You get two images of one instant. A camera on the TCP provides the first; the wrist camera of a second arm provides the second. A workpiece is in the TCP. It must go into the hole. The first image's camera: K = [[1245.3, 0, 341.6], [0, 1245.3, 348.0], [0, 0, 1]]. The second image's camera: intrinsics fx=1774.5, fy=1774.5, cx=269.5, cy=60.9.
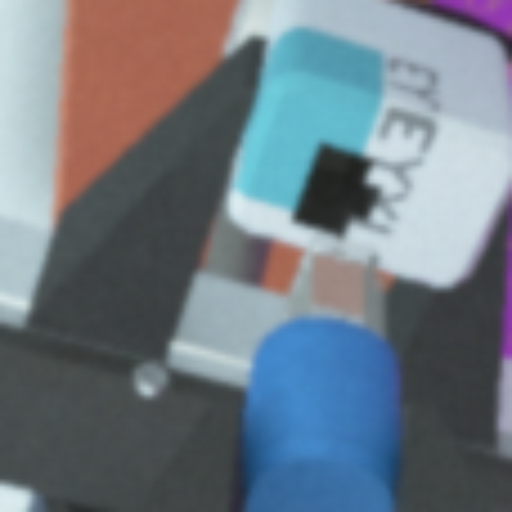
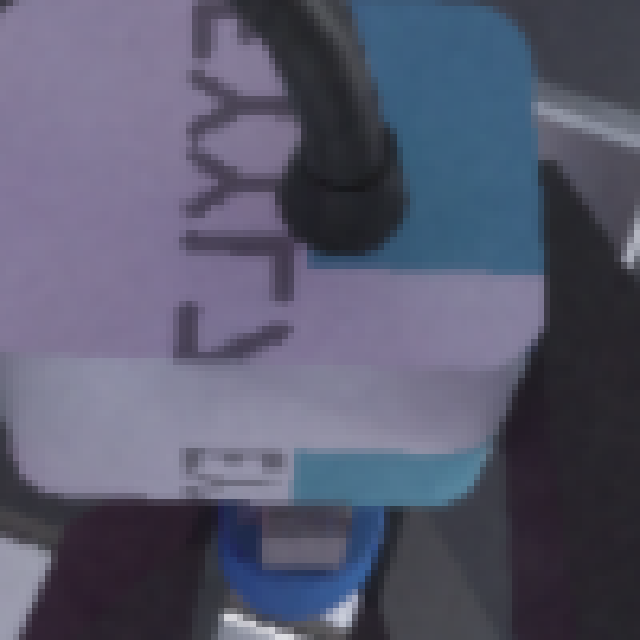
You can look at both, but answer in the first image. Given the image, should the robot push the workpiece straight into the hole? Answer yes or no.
Yes. It's lined up and straight, so slide it straight in.
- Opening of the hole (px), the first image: (331,191)
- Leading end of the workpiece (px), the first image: (326,279)
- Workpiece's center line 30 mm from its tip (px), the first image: (320,479)
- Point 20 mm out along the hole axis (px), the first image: (327,292)
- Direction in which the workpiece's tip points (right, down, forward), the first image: [0.01, -0.64, 0.77]
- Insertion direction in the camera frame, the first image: [0.02, -0.63, 0.77]
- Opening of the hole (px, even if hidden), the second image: (319,368)
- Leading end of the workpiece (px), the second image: (310,445)
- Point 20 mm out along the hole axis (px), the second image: (307,454)
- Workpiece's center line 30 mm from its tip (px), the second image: (294,543)
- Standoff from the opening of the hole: 17.7 mm
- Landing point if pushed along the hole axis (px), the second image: (320,367)
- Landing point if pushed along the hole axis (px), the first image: (330,190)
